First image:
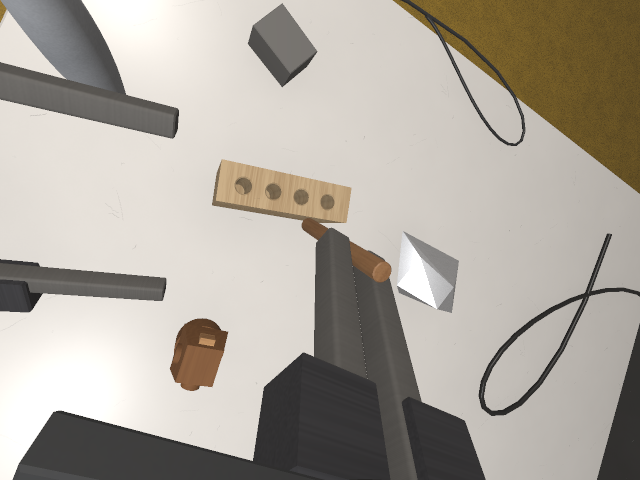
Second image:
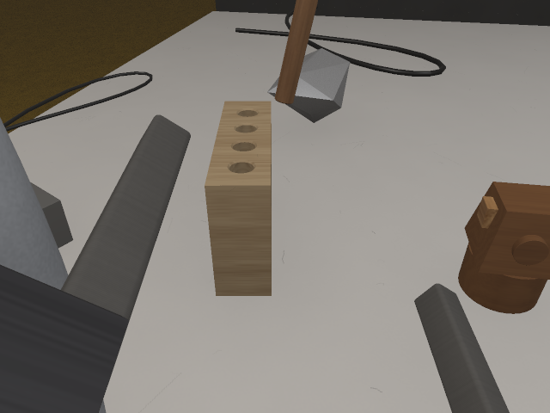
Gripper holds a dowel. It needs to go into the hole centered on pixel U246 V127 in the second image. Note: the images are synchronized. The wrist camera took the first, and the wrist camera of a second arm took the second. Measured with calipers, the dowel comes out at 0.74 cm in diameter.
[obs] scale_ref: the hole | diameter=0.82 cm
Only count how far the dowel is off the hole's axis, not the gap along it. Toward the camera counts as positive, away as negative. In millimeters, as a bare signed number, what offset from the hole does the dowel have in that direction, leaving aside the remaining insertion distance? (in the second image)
-2.0
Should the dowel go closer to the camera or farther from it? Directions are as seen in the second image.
Closer
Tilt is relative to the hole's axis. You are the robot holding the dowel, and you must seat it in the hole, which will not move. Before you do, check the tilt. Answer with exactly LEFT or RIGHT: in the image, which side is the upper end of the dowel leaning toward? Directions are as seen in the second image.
RIGHT
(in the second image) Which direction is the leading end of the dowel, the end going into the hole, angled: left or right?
left
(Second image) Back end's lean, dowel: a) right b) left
a
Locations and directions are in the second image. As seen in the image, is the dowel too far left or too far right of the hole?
Too far right
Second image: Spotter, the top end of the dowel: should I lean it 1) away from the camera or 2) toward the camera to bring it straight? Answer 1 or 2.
2
